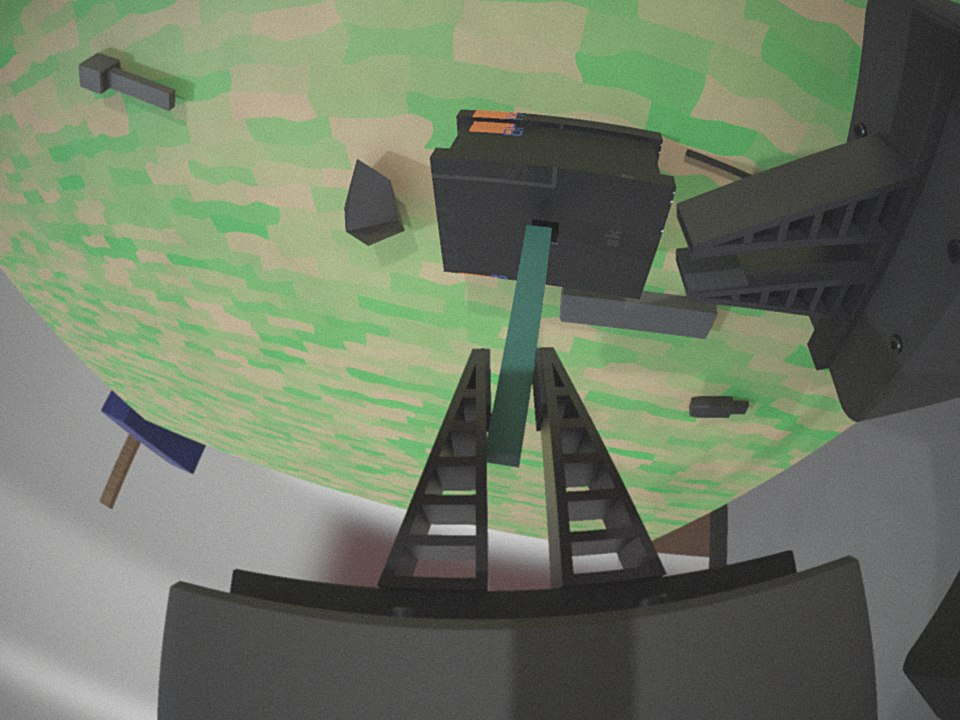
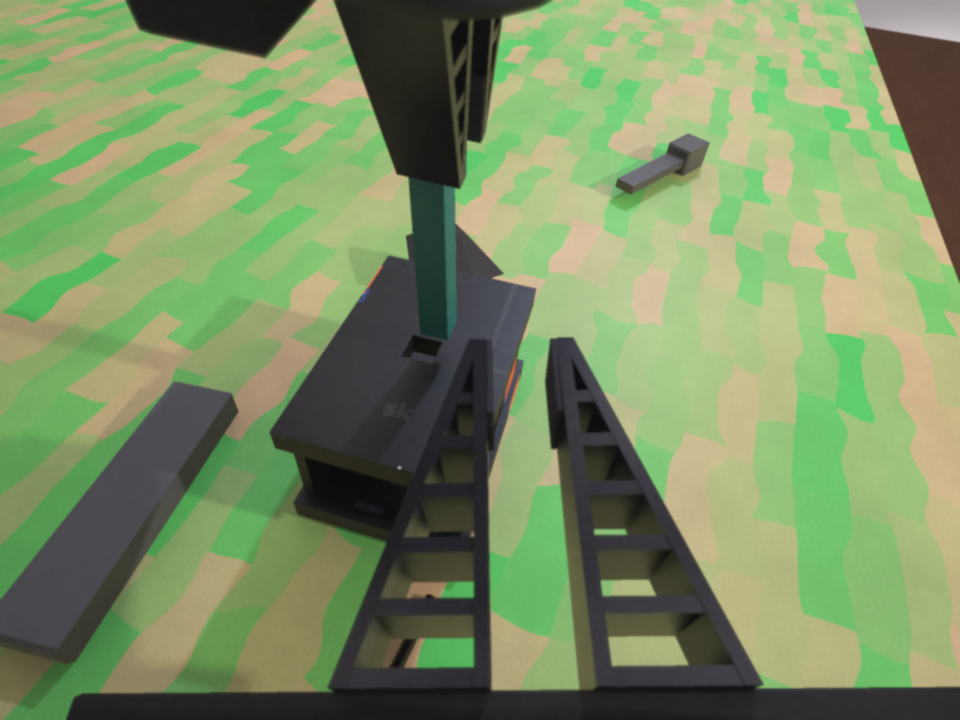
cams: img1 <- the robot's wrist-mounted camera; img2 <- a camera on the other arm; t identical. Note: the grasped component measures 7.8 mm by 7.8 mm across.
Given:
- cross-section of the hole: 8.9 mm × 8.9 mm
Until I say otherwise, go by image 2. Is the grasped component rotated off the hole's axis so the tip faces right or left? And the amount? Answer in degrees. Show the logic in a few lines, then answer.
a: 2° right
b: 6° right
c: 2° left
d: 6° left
Tip at [438, 327]
30 mm back along its center line: [434, 234]
If it were straight, that would be at [440, 234]
The difference has a component of 5.6 px left
At about 4.31 px/mm, that's 5.6 / 4.31 = 1.3 mm
Its tail end leans asin(1.3 / 30) = 2° that way, so its tip points right
=> a
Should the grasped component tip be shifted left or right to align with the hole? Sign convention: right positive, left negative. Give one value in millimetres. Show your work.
Tip at [438, 327], hole at [422, 348]
Gap along the axis ≈ 7.9 mm
Pushed straight in, it lands at [438, 348]
Its miss has a component of 16.0 px right
Scale that way ≈ 3.58 px/mm
Offset = 16.0 / 3.58 = 4.5 mm
=> -4.5
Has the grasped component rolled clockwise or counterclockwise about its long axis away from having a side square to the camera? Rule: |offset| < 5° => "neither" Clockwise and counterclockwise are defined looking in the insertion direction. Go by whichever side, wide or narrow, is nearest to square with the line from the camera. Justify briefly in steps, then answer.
Across its tip, its midline runs from [424, 324] to [452, 330]
Square to the camera, that would run from [424, 328] to [452, 327]
So it's rolled about 20° clockwise
=> clockwise
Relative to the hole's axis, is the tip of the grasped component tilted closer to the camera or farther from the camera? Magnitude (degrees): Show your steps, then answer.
If it were straight, the grasped component would be seen about 47° from end-on
It's seen about 46° from end-on
Its tail end leans 47 - 46 = 1° closer to the camera, so its tip points farther from the camera
=> farther, 1°
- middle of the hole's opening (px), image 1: [545, 231]
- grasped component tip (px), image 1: [538, 235]
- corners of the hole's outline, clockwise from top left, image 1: [532, 219], [559, 223], [557, 243], [531, 240]
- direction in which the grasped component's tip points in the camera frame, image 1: [0.18, -0.83, 0.52]
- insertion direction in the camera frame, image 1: [0.21, -0.81, 0.55]
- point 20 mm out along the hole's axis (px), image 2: [421, 293]
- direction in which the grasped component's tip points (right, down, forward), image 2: [-0.02, 0.69, 0.72]
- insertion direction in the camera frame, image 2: [-0.06, 0.69, 0.72]
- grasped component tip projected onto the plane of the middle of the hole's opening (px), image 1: [541, 221]
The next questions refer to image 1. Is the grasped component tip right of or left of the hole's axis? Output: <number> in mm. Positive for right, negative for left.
-1.9
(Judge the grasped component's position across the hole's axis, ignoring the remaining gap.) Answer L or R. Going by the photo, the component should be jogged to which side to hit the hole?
R
